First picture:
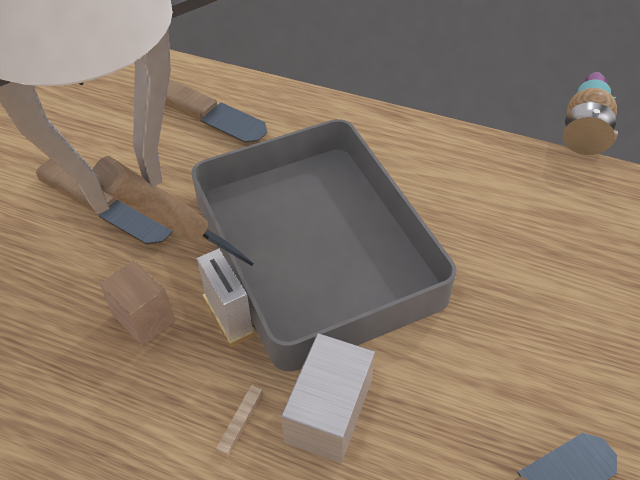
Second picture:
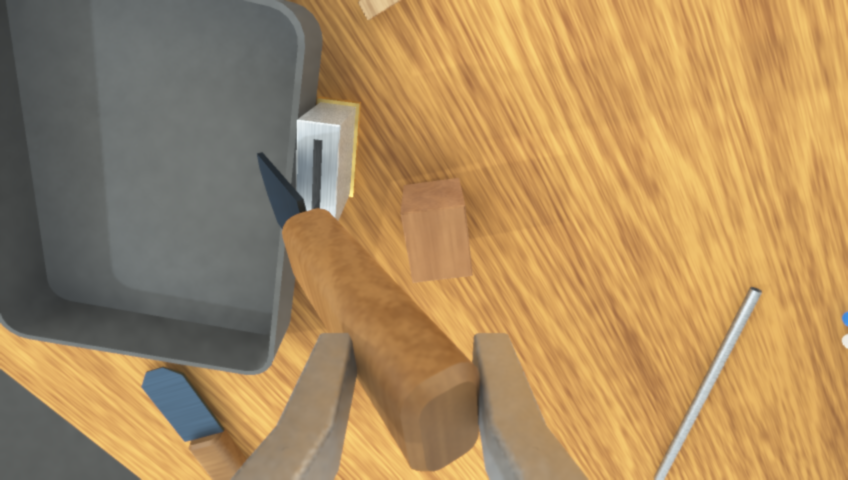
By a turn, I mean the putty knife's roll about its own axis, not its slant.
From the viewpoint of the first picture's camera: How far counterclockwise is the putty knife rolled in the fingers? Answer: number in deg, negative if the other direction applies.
+6
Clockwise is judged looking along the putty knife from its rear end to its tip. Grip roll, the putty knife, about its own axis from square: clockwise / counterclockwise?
counterclockwise
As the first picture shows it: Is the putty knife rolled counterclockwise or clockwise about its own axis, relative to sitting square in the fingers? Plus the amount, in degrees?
counterclockwise, 6 degrees
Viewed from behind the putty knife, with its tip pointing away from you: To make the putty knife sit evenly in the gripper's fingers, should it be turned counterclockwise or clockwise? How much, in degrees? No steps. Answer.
clockwise, 6 degrees
